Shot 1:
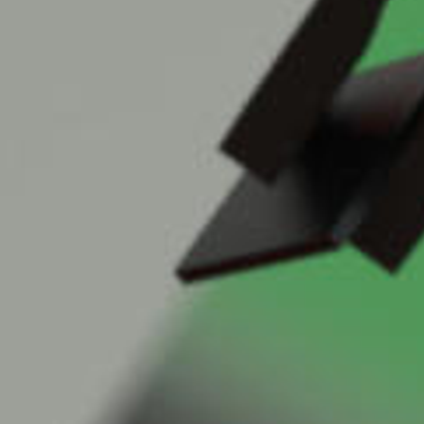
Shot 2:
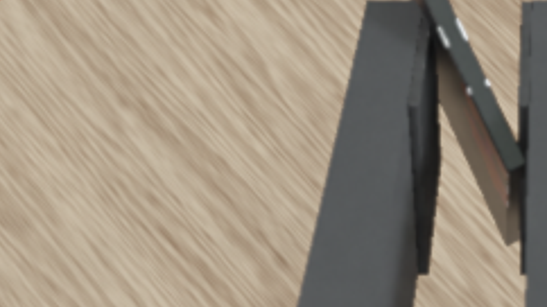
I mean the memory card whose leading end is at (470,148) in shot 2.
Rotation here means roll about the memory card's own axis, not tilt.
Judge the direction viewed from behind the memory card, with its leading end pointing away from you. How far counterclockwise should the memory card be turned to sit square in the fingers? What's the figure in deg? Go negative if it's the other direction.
-26
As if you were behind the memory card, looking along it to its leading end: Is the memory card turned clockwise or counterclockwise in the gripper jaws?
Counterclockwise
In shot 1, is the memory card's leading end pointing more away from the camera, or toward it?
Toward
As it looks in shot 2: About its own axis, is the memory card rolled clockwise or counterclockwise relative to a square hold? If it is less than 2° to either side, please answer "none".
Counterclockwise
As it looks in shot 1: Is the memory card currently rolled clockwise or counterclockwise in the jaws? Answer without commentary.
Clockwise
